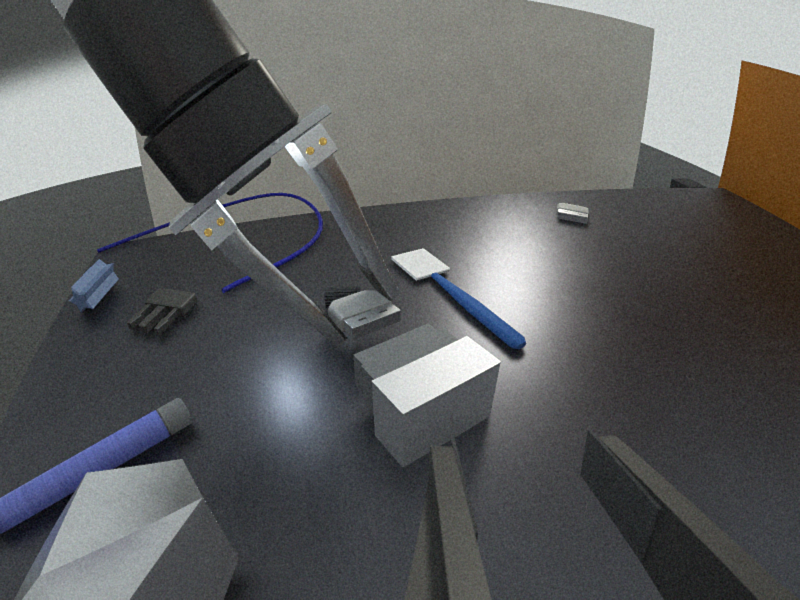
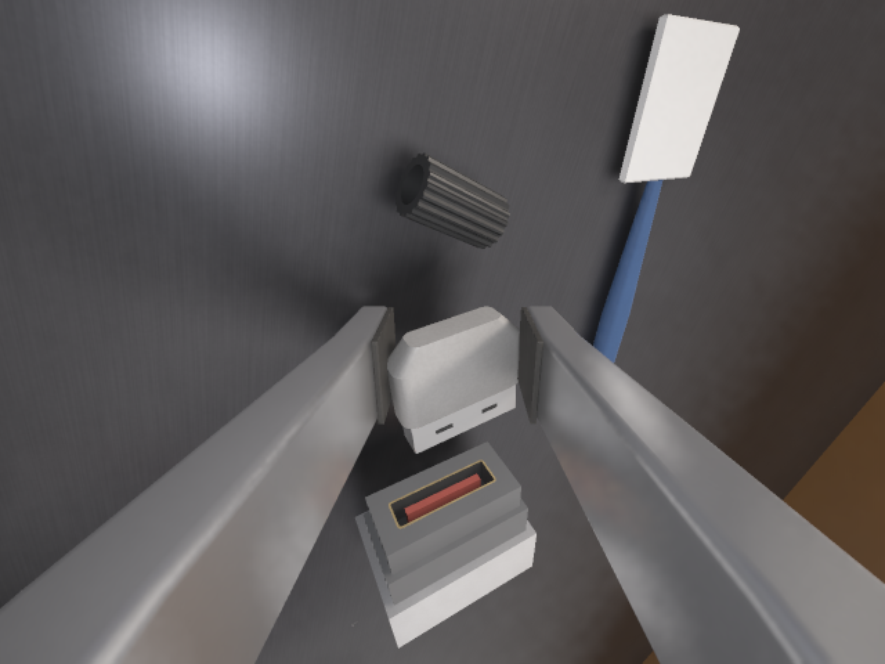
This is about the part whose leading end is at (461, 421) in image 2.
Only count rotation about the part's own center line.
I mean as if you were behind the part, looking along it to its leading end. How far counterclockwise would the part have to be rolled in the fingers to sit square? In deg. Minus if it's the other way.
-28.8
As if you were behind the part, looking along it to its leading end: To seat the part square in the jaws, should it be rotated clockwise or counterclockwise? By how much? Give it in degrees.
28.8° clockwise
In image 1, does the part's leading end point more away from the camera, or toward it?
toward
